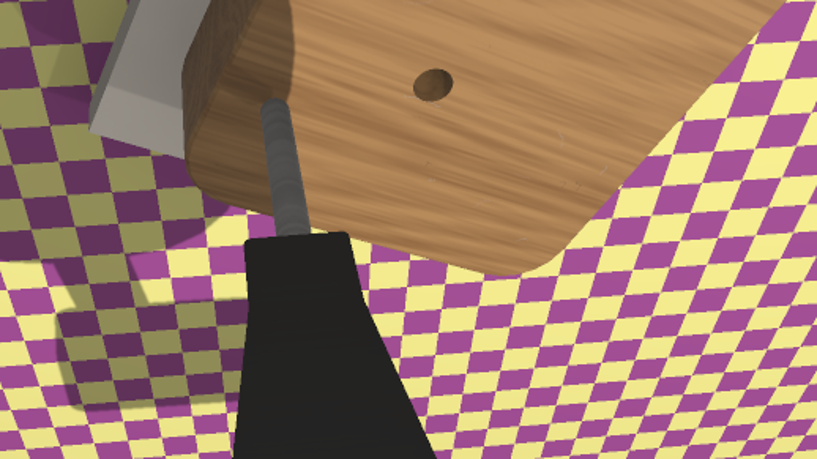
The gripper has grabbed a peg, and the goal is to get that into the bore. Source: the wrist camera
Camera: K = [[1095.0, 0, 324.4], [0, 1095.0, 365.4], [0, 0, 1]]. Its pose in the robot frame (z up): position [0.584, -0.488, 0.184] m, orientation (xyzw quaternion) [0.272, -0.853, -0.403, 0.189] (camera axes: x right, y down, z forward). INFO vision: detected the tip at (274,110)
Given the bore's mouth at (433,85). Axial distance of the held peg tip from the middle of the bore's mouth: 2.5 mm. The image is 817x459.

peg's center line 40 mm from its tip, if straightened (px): (295,285)
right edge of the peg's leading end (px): (286,108)
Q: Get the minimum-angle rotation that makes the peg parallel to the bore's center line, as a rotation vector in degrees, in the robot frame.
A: [-12, -10, 0]
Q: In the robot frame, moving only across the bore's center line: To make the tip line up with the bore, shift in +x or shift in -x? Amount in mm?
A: -x, 21.0 mm
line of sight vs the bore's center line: 40°
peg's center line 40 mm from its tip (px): (292,227)
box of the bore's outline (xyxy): [413, 68, 453, 101]
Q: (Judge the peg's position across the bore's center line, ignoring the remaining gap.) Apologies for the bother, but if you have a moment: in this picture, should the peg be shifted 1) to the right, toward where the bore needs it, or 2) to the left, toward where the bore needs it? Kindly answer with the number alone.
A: 1
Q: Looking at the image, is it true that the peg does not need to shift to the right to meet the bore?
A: No
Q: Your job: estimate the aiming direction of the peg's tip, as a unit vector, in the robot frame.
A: [-0.16, 0.21, -0.96]
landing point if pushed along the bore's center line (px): (273,101)
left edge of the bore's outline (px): (413,89)
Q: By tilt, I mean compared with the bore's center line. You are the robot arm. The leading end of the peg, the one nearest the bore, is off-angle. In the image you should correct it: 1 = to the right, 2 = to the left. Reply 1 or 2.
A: 1
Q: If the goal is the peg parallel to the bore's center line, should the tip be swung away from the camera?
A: no
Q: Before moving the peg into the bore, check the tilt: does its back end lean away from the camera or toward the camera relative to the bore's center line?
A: toward
